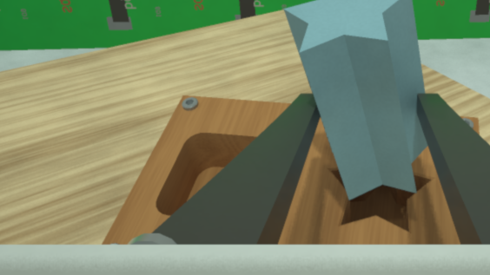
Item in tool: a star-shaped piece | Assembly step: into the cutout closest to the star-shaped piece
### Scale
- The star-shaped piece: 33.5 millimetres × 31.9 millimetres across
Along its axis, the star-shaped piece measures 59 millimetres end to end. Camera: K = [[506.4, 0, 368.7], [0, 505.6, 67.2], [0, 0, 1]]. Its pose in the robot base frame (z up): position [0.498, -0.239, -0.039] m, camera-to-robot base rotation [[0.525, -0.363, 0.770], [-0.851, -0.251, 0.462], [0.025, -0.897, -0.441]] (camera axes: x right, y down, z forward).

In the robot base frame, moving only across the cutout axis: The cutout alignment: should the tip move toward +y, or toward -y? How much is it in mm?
2.6 mm +y
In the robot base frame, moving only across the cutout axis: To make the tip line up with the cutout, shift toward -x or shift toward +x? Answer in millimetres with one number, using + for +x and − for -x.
2.9
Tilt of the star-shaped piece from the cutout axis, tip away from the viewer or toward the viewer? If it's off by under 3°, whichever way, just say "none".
none
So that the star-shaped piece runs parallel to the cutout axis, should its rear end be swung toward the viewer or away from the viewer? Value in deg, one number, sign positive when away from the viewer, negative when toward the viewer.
-1
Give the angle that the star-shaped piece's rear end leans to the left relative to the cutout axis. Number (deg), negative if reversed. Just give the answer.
10
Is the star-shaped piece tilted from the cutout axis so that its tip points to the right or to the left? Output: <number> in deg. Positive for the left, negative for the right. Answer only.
-10
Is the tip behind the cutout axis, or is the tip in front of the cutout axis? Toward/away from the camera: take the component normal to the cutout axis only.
In front
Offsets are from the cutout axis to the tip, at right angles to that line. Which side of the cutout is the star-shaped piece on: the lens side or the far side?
the lens side
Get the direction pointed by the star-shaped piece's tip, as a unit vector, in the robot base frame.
[0.31, -0.04, -0.95]
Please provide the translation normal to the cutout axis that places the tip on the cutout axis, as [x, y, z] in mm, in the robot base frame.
[2.9, 2.6, 1.0]
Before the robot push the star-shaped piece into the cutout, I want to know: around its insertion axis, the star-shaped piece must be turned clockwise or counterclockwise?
Clockwise
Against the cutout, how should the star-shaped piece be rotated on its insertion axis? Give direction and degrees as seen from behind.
Clockwise 6°
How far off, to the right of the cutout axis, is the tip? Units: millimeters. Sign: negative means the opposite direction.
0.8
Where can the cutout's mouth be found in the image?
(379, 187)
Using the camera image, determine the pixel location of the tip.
(381, 159)
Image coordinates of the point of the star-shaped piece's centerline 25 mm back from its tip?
(368, 105)
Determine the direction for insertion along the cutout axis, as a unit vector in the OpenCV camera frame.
[0.00, 0.75, 0.66]
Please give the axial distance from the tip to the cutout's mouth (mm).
21.0
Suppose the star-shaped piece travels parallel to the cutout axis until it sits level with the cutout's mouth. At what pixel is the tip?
(381, 197)
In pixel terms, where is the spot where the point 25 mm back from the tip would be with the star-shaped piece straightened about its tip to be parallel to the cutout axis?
(383, 105)
